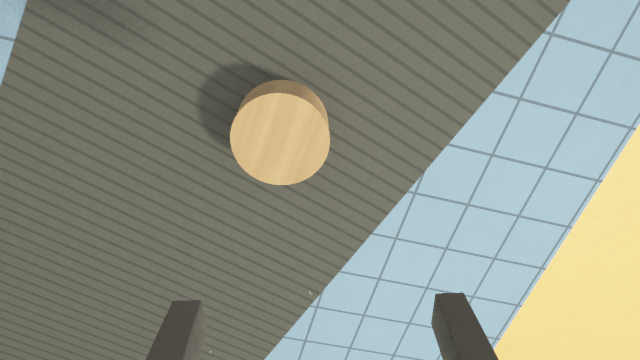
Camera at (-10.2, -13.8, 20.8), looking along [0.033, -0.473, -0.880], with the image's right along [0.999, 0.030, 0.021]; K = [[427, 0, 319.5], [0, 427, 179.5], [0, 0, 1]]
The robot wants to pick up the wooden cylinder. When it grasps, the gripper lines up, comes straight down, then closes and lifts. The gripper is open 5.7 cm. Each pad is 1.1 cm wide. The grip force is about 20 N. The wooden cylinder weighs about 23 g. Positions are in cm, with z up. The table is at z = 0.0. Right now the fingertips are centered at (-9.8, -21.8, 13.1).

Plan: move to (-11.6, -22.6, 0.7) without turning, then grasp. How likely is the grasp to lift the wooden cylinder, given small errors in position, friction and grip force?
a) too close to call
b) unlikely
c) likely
c

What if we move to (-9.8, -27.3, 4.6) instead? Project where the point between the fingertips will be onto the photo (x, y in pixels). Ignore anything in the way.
(312, 266)

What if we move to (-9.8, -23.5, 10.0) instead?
(315, 282)

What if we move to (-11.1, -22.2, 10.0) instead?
(277, 251)

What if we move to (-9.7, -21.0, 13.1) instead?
(324, 288)

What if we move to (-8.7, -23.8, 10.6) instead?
(351, 302)

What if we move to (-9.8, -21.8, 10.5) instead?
(317, 248)

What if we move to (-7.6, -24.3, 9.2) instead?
(377, 284)
